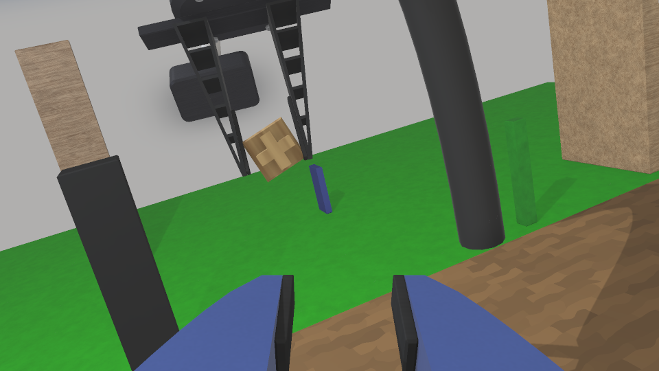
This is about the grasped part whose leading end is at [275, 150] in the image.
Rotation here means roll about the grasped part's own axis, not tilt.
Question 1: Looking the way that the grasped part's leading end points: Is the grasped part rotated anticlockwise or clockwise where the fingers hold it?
Clockwise
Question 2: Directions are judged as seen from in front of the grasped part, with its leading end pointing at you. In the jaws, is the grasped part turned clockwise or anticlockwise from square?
Anticlockwise
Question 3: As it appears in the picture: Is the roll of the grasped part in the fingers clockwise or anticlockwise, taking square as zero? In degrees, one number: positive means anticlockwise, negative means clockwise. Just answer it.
19
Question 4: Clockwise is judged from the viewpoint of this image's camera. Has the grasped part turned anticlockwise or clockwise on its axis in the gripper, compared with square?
Anticlockwise
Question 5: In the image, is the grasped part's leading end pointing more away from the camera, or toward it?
Toward
